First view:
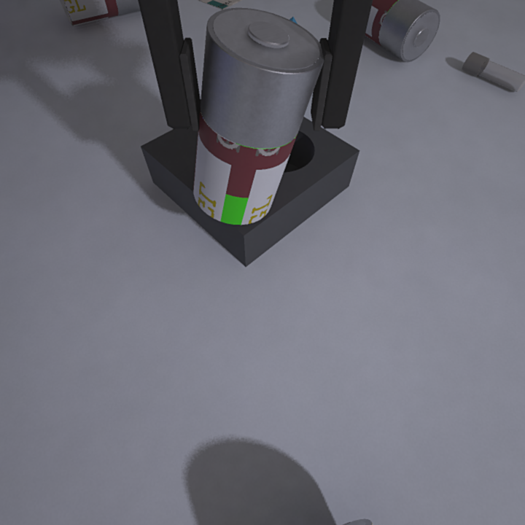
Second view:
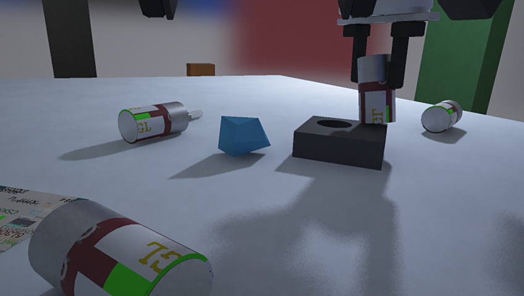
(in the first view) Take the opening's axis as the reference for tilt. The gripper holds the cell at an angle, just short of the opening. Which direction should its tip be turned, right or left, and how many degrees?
Right, 12 degrees
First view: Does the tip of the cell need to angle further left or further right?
Further right
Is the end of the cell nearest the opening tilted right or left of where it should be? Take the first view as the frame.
left
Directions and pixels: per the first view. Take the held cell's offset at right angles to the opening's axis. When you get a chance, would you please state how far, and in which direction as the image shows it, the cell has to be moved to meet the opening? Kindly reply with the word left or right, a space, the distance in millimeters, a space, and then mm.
right 21 mm
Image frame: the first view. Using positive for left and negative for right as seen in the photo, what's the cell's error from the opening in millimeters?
+21 mm
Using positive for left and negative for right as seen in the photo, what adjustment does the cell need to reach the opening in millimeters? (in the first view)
-21 mm
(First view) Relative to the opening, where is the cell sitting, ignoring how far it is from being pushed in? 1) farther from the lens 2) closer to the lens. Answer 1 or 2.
2
